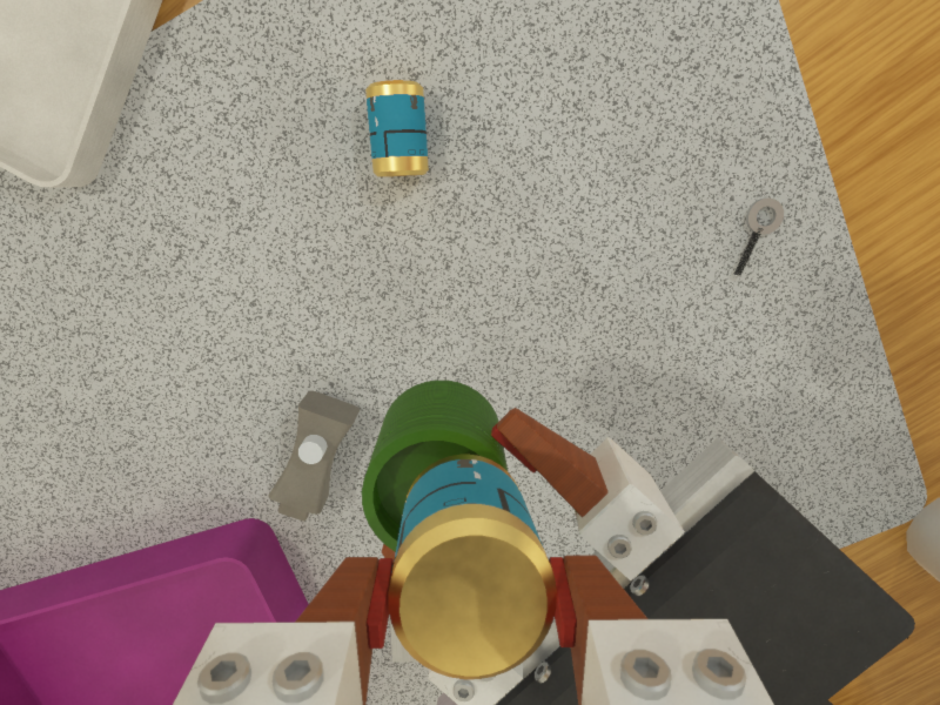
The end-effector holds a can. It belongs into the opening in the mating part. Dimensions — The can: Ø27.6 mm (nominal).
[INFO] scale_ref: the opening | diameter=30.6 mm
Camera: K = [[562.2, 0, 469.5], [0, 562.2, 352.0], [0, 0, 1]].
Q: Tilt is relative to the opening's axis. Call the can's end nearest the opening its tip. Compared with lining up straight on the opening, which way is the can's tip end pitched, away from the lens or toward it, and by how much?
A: Away from the lens, 11°

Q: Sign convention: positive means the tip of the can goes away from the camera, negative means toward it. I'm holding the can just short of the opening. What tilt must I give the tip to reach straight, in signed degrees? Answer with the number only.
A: -11

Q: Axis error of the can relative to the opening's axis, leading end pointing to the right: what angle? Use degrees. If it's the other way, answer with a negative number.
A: -1
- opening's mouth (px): (436, 498)
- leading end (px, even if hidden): (464, 509)
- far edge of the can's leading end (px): (462, 558)
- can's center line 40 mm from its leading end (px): (473, 601)
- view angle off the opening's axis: 31°
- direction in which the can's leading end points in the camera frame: [-0.05, -0.09, 0.99]
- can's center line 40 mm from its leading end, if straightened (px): (465, 641)
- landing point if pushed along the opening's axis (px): (463, 499)
